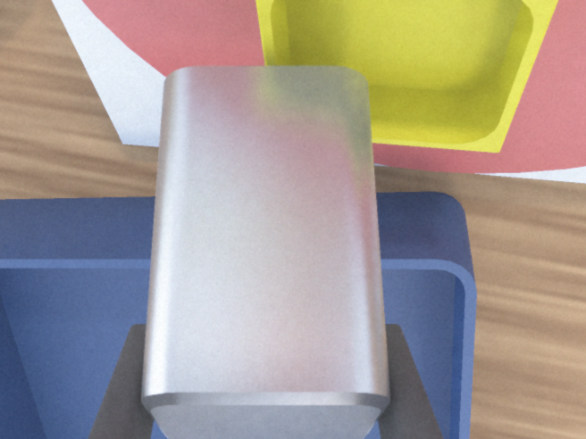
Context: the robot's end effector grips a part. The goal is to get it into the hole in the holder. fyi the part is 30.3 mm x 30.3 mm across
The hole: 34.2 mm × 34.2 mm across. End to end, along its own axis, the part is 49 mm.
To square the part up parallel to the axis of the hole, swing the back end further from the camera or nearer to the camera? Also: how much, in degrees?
Further, 1°
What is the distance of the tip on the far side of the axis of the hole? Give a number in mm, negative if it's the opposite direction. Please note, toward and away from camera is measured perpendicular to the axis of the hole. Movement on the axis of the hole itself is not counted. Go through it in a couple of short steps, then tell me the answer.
Tip at (265, 122), hole at (392, 73)
Gap along the axis ≈ 2.5 mm
Pushed straight in, it lands at (268, 109)
Its miss has a component of 52.2 px further from the camera
Scale that way ≈ 3.98 px/mm
Offset = 52.2 / 3.98 = 13.1 mm
Answer: +13.1
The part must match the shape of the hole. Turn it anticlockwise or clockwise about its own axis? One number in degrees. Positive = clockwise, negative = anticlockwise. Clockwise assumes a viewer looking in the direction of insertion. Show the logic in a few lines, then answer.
Across its tip, its midline runs from (179, 122) to (352, 122)
Matched to the hole, that would run from (180, 126) to (352, 117)
So it's rolled about 5° clockwise
Answer: -5
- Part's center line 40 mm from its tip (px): (265, 362)
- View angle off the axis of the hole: 52°
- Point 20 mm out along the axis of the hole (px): (379, 194)
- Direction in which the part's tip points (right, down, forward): [0.00, -0.92, 0.40]
